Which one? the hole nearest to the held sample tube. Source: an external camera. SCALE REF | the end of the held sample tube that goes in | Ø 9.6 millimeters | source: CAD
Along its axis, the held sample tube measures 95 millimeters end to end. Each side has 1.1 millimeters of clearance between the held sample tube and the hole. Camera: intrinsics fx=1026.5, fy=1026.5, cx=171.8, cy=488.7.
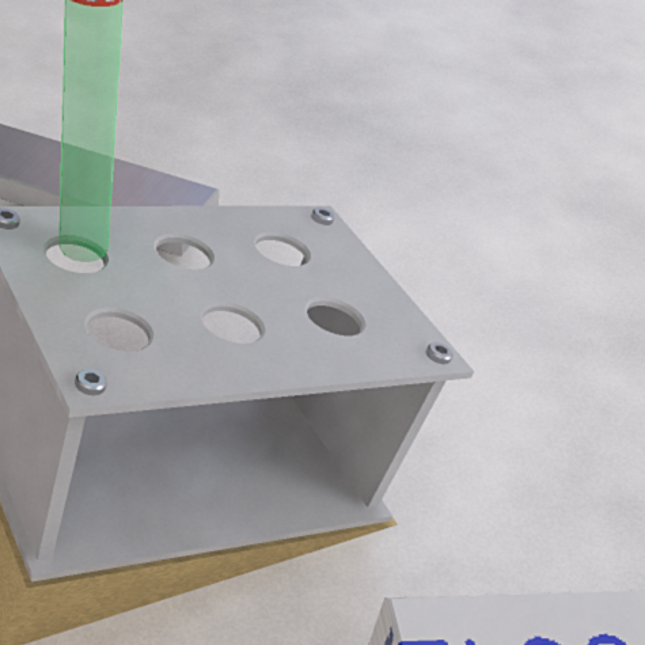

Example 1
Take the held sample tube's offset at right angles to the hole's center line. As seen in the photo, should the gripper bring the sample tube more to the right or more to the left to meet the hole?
It should bring it more to the left.
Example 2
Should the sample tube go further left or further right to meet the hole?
left
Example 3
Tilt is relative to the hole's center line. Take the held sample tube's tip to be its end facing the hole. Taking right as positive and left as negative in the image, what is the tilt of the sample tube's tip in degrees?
8°
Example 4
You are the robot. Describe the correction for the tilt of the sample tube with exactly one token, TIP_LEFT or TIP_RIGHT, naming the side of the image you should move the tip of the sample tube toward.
TIP_LEFT
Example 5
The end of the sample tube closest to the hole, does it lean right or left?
It leans right.
